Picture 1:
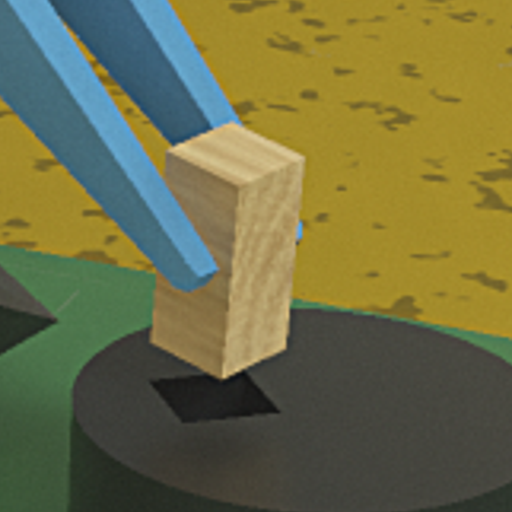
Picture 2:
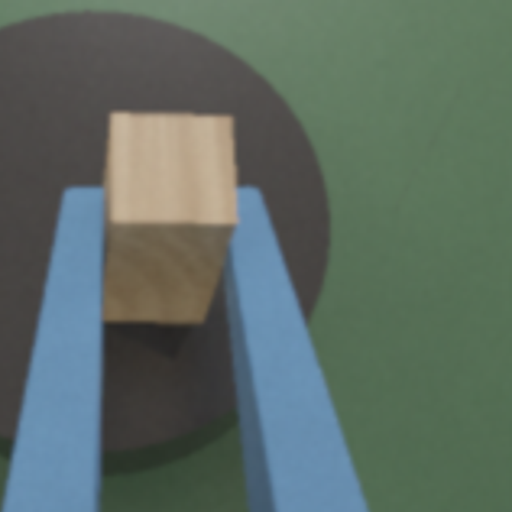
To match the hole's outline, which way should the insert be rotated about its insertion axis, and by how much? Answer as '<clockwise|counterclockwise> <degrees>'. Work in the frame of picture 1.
clockwise 28
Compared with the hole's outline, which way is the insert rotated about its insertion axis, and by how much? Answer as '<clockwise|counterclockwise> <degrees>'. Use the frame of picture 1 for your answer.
counterclockwise 28
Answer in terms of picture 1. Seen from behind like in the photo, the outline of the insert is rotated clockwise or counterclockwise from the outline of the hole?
counterclockwise
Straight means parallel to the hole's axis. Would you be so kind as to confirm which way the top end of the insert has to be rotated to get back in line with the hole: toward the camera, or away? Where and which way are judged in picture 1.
Away
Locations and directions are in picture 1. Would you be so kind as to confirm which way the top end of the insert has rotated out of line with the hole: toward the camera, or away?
Toward
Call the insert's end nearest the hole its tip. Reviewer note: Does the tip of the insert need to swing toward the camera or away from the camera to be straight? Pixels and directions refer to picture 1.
The tip needs to swing 6° toward the camera.
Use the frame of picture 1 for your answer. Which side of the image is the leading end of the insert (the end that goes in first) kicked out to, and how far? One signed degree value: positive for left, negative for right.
2°
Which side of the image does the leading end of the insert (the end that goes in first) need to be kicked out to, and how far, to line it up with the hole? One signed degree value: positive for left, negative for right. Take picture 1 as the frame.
-2°
